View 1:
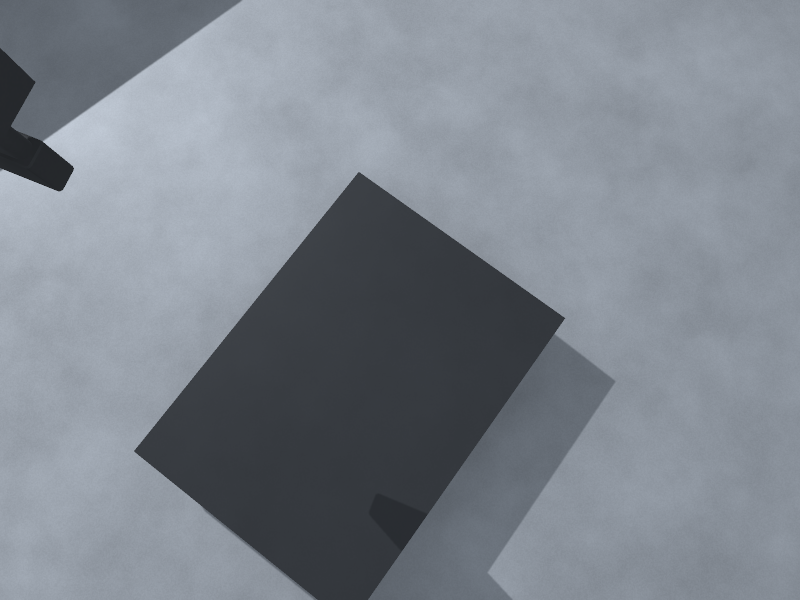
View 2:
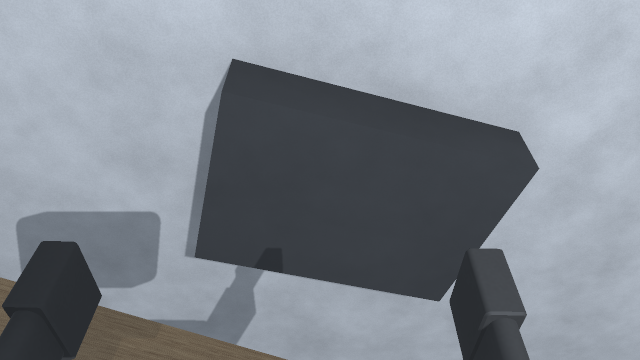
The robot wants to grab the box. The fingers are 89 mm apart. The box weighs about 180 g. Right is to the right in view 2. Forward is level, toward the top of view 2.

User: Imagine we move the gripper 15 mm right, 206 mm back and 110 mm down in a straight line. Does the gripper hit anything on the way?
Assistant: No.
